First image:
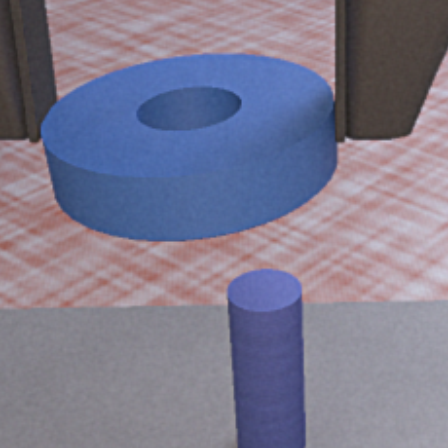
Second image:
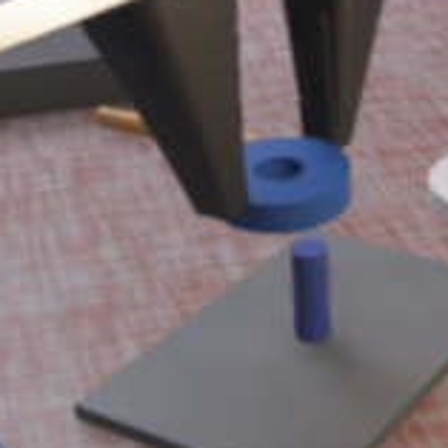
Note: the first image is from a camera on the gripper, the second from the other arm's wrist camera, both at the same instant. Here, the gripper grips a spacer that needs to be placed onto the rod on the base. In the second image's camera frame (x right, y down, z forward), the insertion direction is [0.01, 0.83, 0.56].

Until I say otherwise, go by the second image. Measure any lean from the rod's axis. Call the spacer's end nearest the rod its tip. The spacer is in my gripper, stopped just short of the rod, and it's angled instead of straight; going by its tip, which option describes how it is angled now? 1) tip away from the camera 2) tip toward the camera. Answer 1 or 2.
1
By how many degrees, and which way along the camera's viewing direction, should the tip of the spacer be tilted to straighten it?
3° toward the camera
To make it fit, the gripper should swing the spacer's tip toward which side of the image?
Left
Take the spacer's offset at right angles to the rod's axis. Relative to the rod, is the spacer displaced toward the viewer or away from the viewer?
Toward the viewer
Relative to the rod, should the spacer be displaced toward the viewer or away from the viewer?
Away from the viewer
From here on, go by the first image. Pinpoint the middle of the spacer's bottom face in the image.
[197, 168]
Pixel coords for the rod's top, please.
[264, 289]
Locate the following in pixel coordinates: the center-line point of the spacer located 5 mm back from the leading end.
[190, 119]
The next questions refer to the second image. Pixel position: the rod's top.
[309, 247]
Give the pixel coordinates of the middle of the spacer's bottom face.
[281, 198]
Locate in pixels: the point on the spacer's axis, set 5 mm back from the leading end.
[279, 174]
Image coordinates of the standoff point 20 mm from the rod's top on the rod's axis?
[305, 150]
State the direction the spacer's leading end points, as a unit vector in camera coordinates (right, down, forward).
[0.04, 0.80, 0.60]
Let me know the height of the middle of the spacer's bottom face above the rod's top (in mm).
12.2 mm
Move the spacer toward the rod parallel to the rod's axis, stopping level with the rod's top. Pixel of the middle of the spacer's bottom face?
[284, 257]
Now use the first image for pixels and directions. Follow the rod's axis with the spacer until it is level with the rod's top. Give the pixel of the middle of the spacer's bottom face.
[206, 279]
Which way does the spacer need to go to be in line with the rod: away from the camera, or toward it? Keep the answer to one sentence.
It needs to go toward the camera.
